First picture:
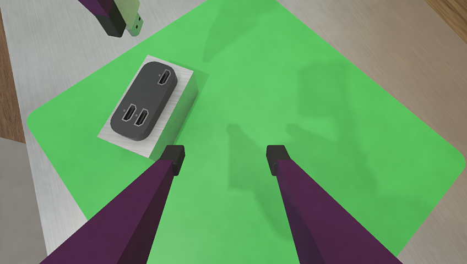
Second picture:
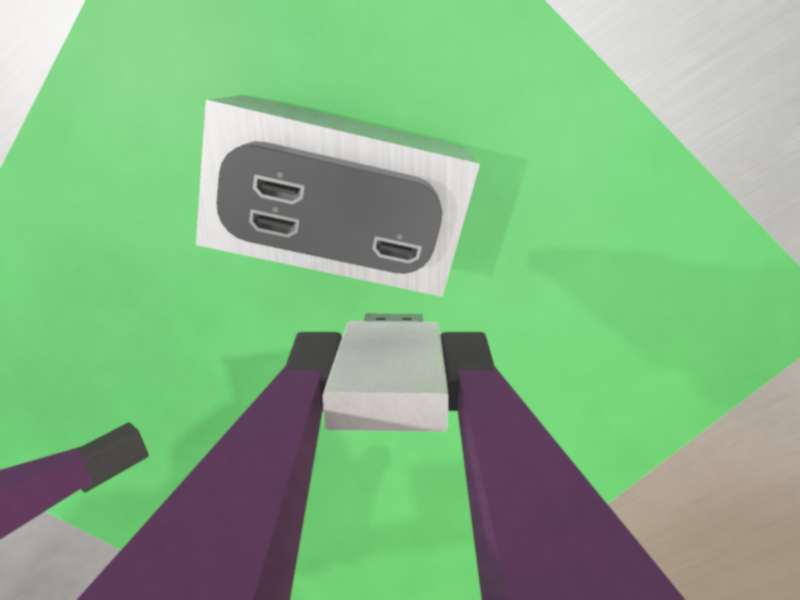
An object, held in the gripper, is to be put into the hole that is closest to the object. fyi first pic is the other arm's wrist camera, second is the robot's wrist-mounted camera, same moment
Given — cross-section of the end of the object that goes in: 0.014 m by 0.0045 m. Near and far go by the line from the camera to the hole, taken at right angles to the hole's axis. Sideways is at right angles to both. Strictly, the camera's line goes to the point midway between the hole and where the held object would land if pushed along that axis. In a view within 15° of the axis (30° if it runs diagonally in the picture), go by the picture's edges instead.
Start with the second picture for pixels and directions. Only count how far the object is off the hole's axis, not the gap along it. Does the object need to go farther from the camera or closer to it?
Farther from the camera, by 1 mm.
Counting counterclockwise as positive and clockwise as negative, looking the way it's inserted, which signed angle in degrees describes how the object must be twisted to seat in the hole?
-13°
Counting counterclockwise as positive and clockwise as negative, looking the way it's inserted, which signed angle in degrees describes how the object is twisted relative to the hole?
13°
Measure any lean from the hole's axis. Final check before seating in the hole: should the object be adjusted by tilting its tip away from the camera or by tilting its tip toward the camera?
It should be adjusted by tilting its tip 6° toward the camera.
